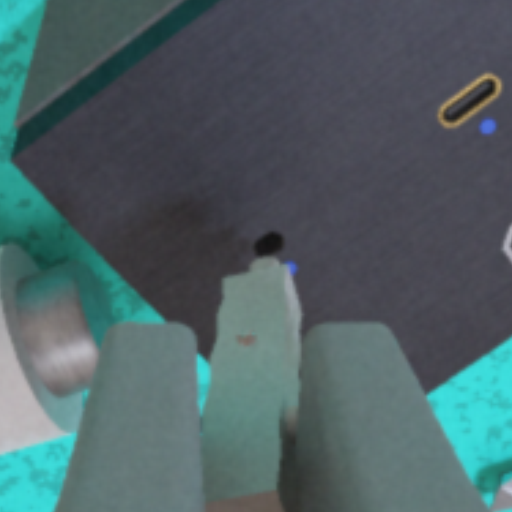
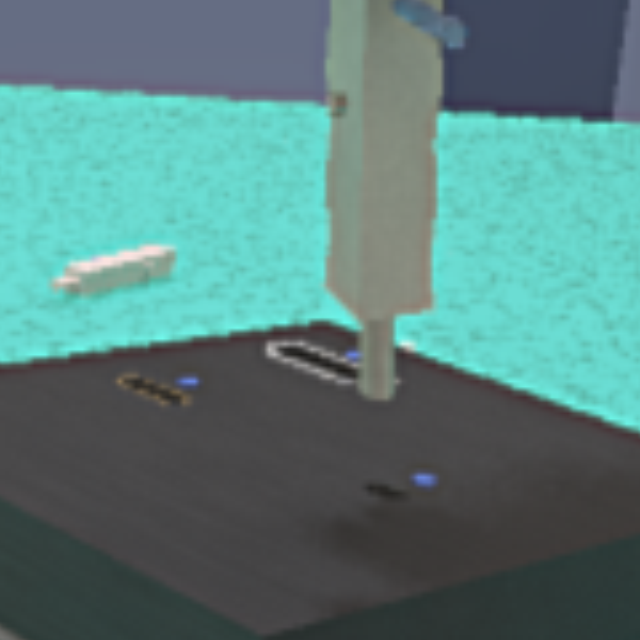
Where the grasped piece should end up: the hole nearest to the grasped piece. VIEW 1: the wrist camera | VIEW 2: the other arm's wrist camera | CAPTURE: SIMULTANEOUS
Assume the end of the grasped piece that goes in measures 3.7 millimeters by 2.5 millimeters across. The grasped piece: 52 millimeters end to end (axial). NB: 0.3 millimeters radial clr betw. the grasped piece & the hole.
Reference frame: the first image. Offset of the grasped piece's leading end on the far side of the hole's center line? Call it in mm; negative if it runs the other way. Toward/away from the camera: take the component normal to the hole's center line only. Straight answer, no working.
-3
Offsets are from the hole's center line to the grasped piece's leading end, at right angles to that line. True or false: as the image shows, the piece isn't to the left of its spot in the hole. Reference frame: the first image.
False
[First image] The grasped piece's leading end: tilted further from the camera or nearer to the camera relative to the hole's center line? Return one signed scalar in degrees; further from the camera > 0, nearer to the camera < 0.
8
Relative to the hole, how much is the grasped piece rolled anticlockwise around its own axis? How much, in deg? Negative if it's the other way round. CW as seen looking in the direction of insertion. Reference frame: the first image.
-22
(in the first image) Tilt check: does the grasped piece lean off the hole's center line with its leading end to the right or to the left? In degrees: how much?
Right, 7°
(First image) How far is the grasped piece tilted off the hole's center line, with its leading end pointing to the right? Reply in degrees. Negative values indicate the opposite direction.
7
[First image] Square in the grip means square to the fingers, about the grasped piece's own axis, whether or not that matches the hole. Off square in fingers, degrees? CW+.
-18°
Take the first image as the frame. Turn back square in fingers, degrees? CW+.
+18°
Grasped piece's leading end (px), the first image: (265, 266)
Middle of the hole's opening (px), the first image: (268, 245)
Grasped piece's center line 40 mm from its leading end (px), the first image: (250, 447)
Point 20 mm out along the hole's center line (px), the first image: (289, 328)
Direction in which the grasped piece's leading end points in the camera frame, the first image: [0.06, -0.22, 0.97]
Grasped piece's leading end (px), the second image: (376, 391)
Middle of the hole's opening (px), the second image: (388, 491)
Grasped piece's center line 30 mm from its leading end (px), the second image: (384, 47)
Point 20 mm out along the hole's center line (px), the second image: (414, 268)
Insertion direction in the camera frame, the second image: [-0.10, 0.96, 0.28]
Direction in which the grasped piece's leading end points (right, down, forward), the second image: [-0.01, 0.90, 0.43]
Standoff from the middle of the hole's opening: 9 mm
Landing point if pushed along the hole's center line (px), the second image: (364, 495)
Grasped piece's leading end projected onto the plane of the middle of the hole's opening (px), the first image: (256, 230)
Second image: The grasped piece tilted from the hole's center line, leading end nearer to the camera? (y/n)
No
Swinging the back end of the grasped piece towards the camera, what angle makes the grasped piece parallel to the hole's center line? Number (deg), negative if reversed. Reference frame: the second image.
-10
